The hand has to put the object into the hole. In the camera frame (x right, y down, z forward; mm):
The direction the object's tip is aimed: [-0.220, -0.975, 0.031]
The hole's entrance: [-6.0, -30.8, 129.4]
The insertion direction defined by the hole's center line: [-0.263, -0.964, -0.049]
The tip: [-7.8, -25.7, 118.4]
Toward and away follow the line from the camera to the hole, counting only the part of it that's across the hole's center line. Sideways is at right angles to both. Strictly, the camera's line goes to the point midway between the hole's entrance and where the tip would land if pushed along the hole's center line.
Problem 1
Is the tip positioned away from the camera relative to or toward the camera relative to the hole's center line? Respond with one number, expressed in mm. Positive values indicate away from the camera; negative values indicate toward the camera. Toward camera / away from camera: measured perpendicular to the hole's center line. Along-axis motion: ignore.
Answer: -11
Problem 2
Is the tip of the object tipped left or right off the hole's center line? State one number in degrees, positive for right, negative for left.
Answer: 3
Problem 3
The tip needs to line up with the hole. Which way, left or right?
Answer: right
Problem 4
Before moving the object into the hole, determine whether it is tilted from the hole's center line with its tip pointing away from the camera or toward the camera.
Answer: away
